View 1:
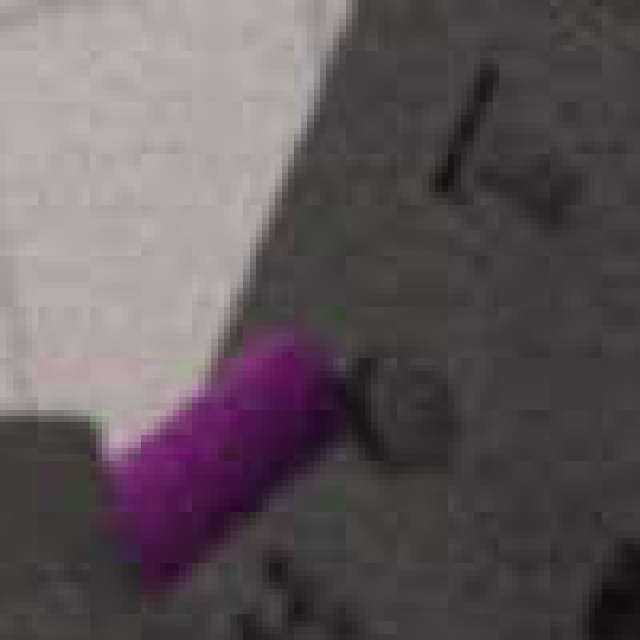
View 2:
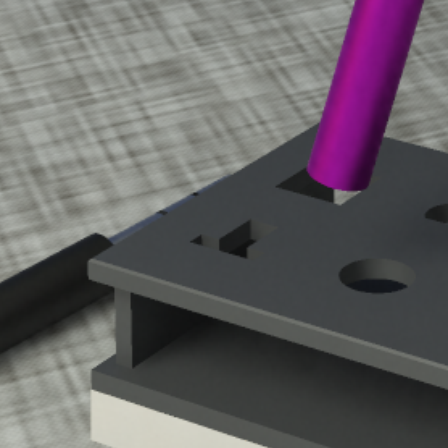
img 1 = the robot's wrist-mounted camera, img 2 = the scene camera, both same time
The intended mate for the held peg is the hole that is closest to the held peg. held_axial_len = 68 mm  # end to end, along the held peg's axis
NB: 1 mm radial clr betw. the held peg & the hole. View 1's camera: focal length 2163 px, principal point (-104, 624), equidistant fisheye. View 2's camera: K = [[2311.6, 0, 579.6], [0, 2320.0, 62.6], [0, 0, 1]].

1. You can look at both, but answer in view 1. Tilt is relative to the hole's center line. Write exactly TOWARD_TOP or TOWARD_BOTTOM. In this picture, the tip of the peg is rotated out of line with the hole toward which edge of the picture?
TOWARD_TOP
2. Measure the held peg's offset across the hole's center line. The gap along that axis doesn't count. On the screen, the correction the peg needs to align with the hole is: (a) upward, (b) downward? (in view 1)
(b) downward
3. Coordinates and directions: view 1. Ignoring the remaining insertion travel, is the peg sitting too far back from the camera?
No.
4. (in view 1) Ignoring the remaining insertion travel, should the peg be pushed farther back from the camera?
Yes.
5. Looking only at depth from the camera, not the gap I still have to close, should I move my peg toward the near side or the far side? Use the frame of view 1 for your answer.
Toward the far side.
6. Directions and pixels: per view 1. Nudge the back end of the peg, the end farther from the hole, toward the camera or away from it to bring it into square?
Toward the camera
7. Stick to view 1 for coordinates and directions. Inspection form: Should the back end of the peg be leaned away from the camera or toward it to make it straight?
The back end should be leaned 6° toward the camera.
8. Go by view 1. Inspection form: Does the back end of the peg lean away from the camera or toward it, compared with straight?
The back end leans 6° away from the camera.
